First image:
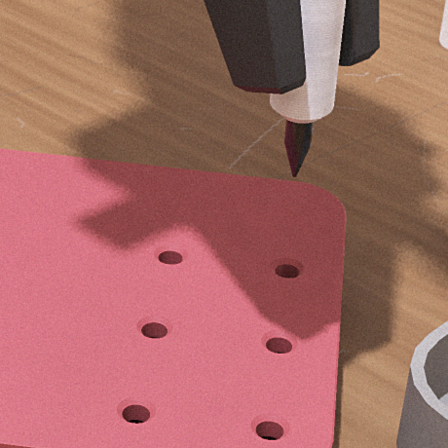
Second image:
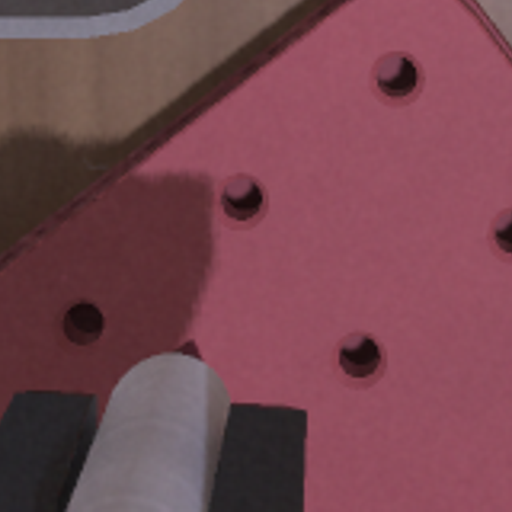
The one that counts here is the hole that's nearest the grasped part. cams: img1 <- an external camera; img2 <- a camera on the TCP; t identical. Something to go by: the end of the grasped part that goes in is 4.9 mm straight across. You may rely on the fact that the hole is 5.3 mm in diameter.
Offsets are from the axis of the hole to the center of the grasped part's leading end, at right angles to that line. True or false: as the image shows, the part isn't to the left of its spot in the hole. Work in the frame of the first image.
False

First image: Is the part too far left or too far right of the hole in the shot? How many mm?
Left, 0.8 mm

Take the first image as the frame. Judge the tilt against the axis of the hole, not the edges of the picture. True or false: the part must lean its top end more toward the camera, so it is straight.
False

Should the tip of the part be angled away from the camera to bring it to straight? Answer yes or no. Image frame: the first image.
no

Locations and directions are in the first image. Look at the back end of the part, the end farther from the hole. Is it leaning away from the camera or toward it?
Toward it

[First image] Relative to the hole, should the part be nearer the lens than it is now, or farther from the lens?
Nearer

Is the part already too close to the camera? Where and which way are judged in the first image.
No

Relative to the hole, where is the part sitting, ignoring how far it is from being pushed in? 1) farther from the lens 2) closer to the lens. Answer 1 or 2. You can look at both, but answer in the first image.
1
